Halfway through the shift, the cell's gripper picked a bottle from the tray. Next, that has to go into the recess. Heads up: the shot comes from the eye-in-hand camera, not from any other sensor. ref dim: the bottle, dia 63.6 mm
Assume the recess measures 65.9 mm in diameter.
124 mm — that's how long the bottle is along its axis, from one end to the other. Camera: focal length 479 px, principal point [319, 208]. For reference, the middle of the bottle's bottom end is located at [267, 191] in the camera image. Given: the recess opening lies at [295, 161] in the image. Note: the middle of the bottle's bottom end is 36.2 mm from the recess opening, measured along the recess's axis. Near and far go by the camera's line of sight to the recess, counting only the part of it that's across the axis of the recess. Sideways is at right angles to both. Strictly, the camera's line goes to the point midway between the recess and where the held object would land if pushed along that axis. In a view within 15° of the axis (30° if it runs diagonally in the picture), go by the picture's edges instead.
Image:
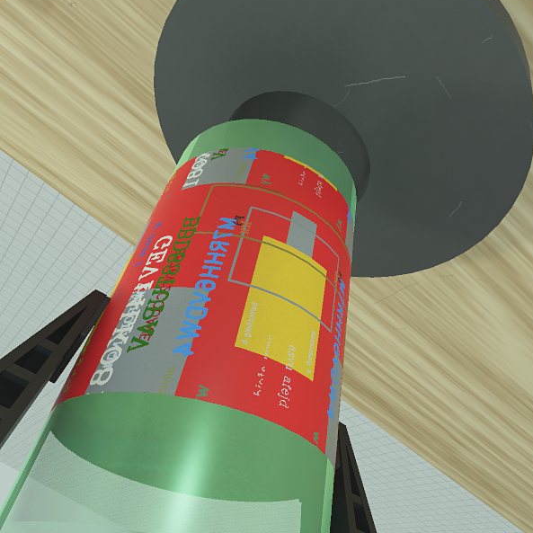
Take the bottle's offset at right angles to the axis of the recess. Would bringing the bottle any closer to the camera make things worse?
Yes

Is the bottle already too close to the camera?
Yes

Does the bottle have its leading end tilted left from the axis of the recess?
yes

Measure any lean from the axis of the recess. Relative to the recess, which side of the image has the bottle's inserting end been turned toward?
Left

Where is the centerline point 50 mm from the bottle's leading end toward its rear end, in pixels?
[235, 308]

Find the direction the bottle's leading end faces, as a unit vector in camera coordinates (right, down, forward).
[0.11, -0.69, 0.71]

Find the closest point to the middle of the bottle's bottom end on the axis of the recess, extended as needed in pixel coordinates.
[265, 215]

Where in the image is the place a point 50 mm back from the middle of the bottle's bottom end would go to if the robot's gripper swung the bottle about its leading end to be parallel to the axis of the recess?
[206, 297]

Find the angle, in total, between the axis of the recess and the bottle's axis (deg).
10°
